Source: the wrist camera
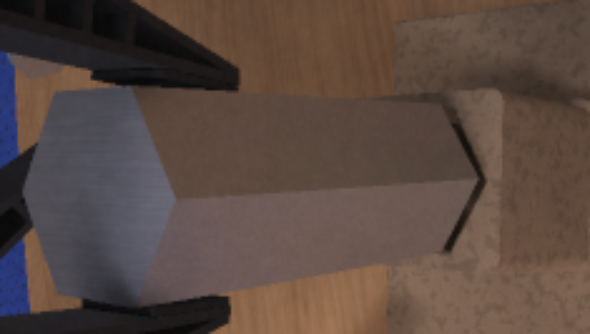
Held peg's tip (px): [405, 177]
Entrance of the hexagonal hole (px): [418, 180]
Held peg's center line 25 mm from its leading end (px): [331, 182]
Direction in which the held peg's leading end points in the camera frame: [0.59, 0.01, 0.81]
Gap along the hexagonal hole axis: 1.34 cm
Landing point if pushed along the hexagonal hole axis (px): [444, 180]
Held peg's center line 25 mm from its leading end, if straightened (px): [319, 172]

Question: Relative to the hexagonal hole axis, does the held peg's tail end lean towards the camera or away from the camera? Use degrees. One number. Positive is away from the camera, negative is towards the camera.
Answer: -6

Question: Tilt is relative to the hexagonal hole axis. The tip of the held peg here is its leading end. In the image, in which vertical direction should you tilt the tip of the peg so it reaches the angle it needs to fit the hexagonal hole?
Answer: Down

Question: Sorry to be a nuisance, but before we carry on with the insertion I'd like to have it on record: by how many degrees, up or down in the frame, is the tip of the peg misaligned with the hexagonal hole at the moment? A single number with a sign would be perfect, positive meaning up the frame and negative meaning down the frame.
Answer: +4°

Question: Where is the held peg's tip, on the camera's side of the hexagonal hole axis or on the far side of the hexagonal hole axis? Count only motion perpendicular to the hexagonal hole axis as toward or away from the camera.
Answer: Camera's side

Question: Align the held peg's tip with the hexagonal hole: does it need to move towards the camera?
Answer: No
